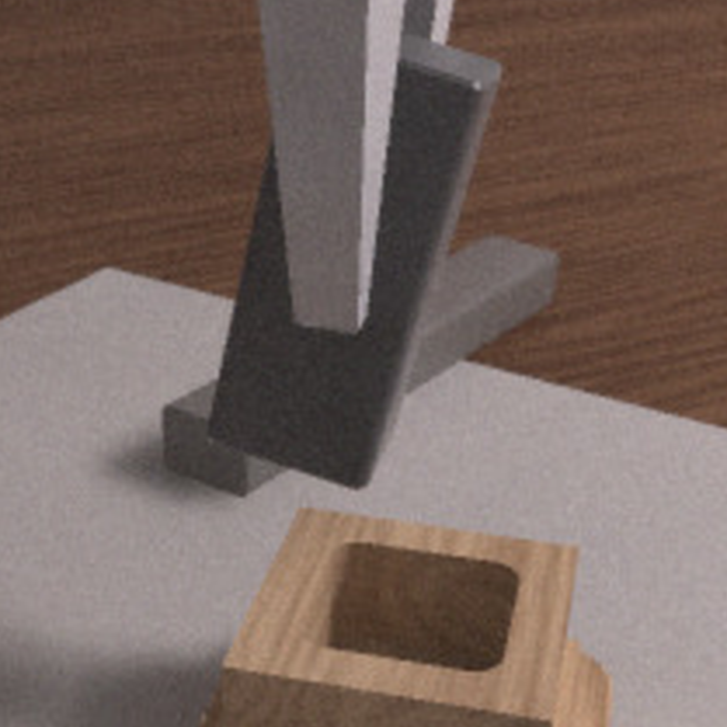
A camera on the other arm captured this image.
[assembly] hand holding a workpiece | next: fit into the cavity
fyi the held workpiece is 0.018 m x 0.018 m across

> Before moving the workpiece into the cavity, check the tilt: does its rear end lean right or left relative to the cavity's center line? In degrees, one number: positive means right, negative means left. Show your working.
Tip at [301, 438]
30 mm back along its center line: [374, 159]
If it were straight, that would be at [309, 155]
The difference has a component of 65.0 px right
At about 10.32 px/mm, that's 65.0 / 10.32 = 6.3 mm
Its rear end leans asin(6.3 / 30) = 12° that way, so its tip points left
So: 12
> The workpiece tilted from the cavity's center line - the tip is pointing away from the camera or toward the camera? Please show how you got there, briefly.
If it were straight, the workpiece would be seen about 63° from end-on
It's seen about 67° from end-on
Its rear end leans 67 - 63 = 4° away from the camera, so its tip points toward the camera
So: Toward
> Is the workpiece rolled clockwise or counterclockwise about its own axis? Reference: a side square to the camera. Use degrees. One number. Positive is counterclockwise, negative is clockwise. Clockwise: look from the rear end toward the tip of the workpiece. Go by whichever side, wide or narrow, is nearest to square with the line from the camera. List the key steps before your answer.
Across its tip, its midline runs from [228, 414] to [374, 463]
Square to the camera, that would run from [226, 418] to [376, 459]
So it's rolled about 7° clockwise
So: -7
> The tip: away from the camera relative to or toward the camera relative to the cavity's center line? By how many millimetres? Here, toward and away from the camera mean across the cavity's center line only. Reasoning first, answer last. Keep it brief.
Tip at [301, 438], cavity at [413, 602]
Gap along the axis ≈ 12.7 mm
Pushed straight in, it lands at [298, 538]
Its miss has a component of 57.8 px away from the camera
Scale that way ≈ 4.8 px/mm
Offset = 57.8 / 4.8 = 12.0 mm
So: 12.0 mm away
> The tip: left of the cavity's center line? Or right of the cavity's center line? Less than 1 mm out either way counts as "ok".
Left
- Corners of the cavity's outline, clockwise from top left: [337, 538], [523, 566], [500, 676], [292, 642]
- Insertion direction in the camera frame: [-0.03, 0.79, 0.62]
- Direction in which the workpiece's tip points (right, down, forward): [-0.24, 0.80, 0.54]
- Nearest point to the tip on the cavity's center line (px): [422, 499]
